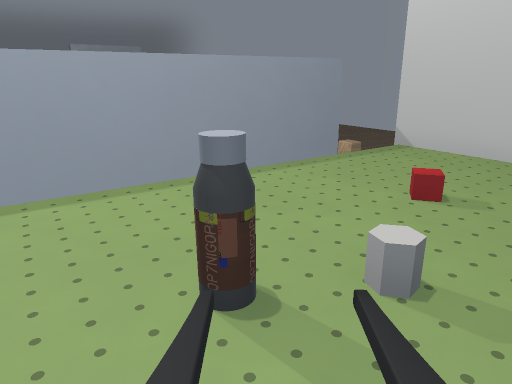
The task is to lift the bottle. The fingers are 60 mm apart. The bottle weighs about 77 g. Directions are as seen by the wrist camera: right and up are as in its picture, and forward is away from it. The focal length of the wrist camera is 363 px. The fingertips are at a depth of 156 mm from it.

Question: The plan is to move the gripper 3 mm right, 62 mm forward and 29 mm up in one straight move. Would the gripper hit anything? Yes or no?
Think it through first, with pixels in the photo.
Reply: Path of the gripper's tip: (283, 297) to (281, 219)
Height above the table: 49 mm to 58 mm
After 61 mm, a finger hits the bottle at (223, 231).
Answer: Yes
